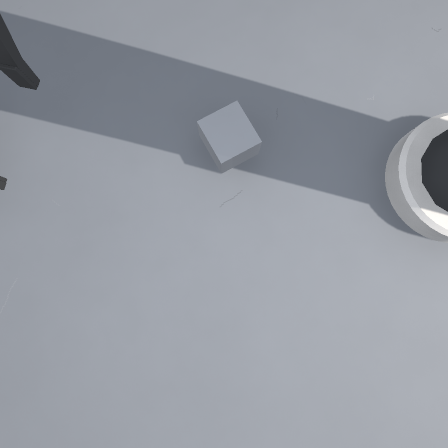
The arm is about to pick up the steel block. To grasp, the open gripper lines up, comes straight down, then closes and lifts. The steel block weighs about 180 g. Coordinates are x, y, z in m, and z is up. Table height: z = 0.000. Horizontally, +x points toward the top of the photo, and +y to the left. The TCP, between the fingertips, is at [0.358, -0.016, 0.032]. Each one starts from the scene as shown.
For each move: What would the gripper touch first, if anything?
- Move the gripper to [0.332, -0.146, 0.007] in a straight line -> The steel block
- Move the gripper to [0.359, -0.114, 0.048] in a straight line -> Nothing
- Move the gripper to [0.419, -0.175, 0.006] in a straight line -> The steel block
